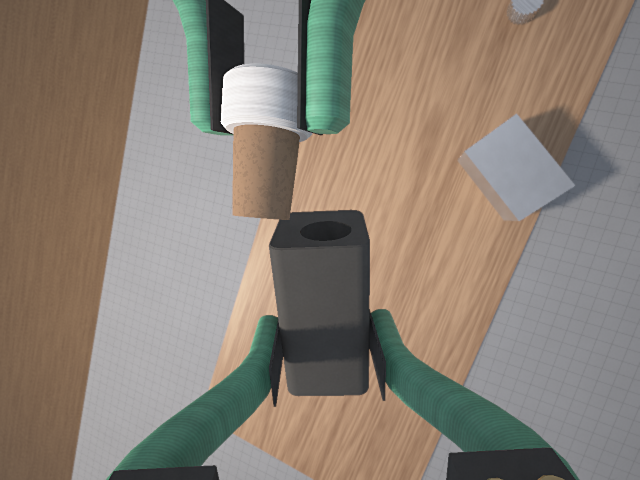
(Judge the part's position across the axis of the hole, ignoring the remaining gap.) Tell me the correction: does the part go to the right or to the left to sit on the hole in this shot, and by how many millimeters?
To the right, 15.2 millimeters
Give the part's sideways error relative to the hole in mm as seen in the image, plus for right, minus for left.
-15.2 mm
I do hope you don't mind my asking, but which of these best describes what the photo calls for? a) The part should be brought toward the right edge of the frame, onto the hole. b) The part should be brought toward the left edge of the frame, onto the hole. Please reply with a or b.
a
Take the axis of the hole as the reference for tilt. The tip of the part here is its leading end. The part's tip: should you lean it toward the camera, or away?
away
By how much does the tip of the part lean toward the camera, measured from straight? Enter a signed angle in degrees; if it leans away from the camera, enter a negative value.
19°
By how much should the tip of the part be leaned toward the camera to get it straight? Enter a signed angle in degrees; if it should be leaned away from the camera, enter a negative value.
-19°
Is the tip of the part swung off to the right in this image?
No.
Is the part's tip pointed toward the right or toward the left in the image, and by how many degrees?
Toward the left, 10°
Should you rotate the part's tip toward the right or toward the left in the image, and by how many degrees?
Toward the right, 10°
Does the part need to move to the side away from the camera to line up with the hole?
Yes
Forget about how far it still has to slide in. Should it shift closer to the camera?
No
